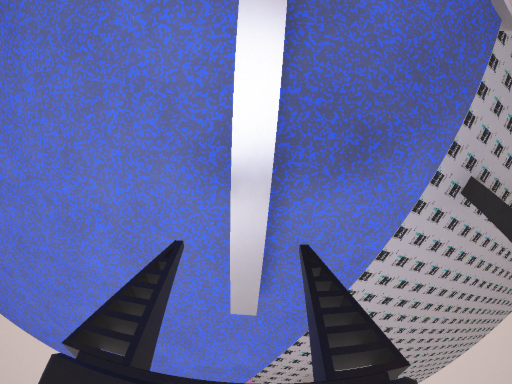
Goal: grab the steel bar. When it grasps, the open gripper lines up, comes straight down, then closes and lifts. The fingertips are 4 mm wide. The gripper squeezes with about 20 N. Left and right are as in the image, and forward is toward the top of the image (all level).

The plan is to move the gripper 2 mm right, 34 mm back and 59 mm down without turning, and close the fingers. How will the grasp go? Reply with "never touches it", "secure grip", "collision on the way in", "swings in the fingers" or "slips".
swings in the fingers
